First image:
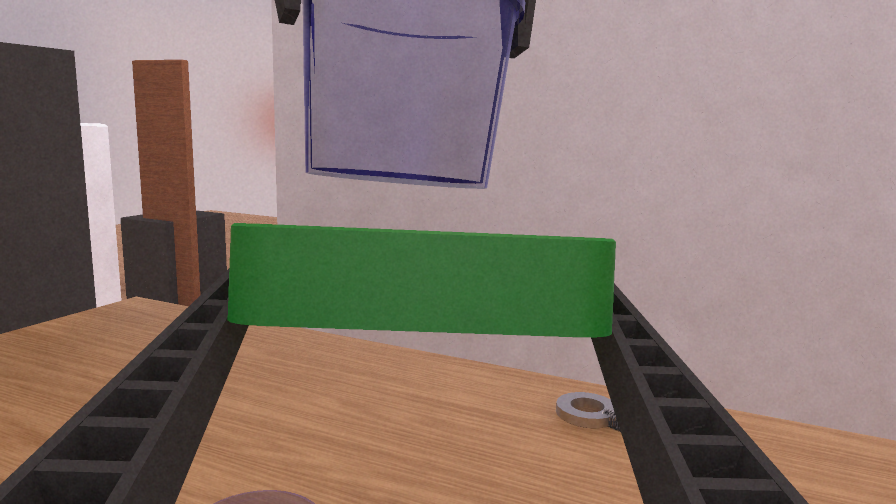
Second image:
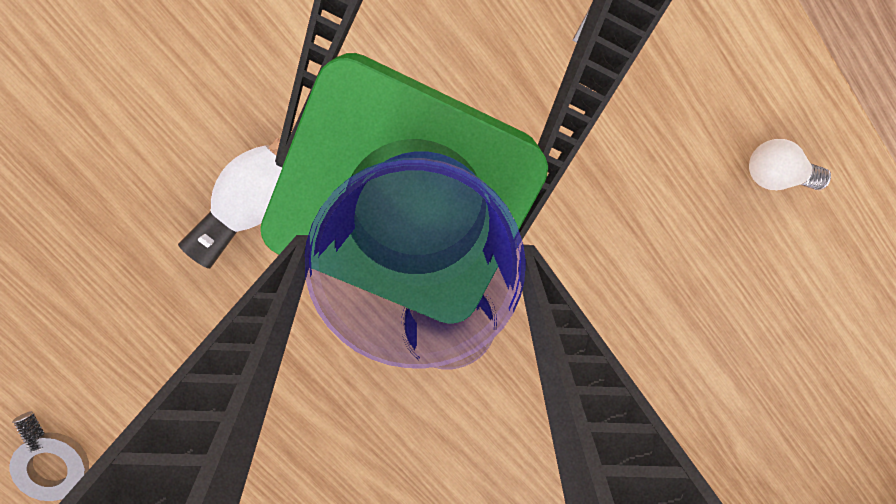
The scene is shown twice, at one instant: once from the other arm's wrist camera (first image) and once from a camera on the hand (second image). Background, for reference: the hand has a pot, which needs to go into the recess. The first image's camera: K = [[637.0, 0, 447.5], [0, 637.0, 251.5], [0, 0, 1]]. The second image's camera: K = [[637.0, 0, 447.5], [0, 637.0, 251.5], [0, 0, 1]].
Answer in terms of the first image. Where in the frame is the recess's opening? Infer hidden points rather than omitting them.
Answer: x=405, y=231
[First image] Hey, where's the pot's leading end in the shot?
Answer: x=397, y=181
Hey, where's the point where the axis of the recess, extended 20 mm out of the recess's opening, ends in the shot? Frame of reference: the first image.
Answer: x=409, y=134
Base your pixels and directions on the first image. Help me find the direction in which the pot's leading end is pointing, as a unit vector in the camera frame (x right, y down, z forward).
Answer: [-0.08, 0.99, 0.07]
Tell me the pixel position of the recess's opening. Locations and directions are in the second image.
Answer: x=415, y=209
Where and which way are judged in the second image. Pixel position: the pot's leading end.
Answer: x=422, y=222
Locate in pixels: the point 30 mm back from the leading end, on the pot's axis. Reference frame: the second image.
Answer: x=416, y=259
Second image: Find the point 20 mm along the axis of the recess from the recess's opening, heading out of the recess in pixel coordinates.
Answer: x=412, y=235
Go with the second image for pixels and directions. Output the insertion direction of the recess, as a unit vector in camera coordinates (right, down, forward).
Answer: [-0.01, -0.38, 0.93]
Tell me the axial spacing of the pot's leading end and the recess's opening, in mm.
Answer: 10.2 mm
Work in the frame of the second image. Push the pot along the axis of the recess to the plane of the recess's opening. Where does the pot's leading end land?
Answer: x=423, y=209
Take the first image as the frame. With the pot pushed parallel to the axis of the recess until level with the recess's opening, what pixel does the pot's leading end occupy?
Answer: x=395, y=231
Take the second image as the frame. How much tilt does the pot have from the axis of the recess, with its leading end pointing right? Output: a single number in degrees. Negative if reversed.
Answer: 1.1
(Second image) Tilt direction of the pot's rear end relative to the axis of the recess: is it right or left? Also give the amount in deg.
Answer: left, 1.1°
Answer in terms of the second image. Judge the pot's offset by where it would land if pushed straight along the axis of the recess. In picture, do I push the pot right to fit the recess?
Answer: No
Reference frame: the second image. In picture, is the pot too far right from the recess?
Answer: Yes
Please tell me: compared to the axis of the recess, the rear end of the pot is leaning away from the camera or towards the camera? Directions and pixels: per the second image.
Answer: towards
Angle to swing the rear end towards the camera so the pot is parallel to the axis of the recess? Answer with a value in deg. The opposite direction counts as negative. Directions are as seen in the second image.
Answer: -3.8
